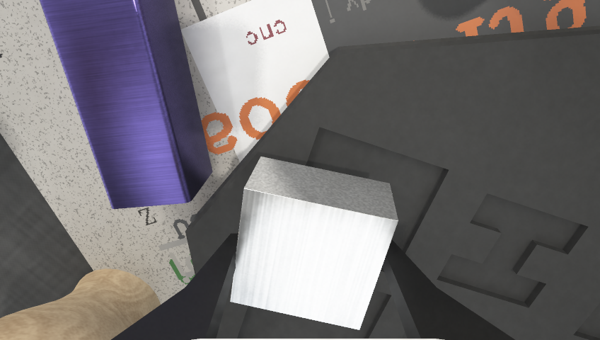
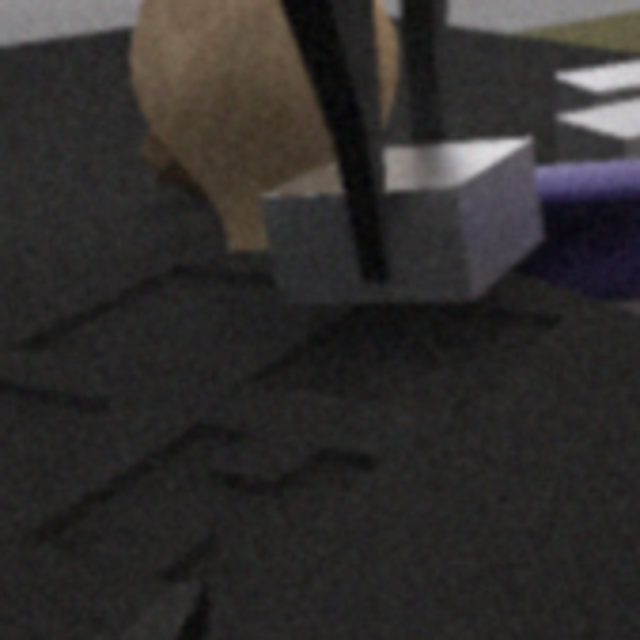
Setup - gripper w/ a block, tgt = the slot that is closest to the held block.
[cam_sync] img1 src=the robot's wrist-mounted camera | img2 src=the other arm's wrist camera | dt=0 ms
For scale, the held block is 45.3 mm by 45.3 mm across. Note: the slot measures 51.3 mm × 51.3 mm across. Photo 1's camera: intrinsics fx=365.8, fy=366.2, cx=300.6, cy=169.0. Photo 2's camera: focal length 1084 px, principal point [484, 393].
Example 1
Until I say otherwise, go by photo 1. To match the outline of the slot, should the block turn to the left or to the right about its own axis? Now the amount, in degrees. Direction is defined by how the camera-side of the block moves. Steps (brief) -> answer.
Across its leading end, its midline runs from [253, 210] to [372, 236]
Matched to the slot, that would run from [254, 204] to [369, 242]
So it's rolled about 8° to the left
=> 8° right

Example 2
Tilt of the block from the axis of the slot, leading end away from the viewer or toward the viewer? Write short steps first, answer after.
If it were straight, the block would be seen about 31° from end-on
It's seen about 34° from end-on
Its back end leans 34 - 31 = 3° away from the viewer, so its leading end points toward the viewer
=> Toward

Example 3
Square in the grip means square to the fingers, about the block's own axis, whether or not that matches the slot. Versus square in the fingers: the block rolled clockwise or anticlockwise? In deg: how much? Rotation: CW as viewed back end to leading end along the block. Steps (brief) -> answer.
Across its leading end, its midline runs from [253, 210] to [372, 236]
Square in the fingers, that would run from [252, 219] to [374, 227]
So it's rolled about 10° clockwise
=> 10° clockwise

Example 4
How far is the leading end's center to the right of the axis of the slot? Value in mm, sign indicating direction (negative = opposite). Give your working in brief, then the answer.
Leading end at [312, 223], slot at [359, 206]
Gap along the axis ≈ 11.0 mm
Pushed straight in, it lands at [313, 209]
Its miss has a component of 46.3 px to the left
Scale that way ≈ 2.52 px/mm
Offset = 46.3 / 2.52 = 18.4 mm
=> -18.4

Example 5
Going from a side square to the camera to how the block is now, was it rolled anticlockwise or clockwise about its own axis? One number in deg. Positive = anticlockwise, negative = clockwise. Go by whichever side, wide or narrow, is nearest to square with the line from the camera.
-4

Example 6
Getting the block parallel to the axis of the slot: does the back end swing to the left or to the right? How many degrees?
3° right

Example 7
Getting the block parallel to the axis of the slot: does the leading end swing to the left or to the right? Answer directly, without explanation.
Left
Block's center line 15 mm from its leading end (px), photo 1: [308, 248]
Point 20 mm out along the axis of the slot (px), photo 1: [364, 234]
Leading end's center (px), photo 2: [417, 269]
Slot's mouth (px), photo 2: [410, 346]
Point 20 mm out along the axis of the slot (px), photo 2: [399, 259]
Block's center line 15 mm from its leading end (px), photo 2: [407, 204]
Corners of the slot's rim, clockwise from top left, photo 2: [242, 379], [377, 292], [567, 315], [454, 417]
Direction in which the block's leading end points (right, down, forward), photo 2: [0.13, 0.92, 0.38]
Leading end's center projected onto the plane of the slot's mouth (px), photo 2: [423, 314]

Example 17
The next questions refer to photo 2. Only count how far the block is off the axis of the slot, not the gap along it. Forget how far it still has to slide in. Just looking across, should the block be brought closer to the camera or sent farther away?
closer

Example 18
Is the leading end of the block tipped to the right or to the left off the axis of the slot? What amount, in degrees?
2° right

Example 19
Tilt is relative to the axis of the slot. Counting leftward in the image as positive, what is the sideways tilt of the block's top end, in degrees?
2°
